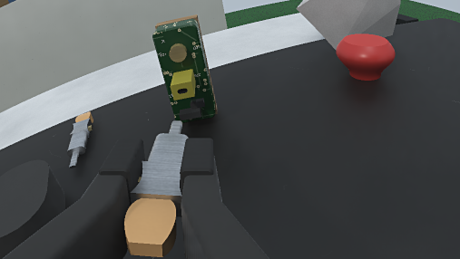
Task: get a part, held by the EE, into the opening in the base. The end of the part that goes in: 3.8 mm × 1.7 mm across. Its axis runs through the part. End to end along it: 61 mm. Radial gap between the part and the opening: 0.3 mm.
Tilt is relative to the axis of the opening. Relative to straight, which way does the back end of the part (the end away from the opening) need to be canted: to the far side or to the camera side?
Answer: Far side

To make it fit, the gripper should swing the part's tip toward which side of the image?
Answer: Left

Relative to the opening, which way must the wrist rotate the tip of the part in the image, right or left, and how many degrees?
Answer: Left, 3 degrees
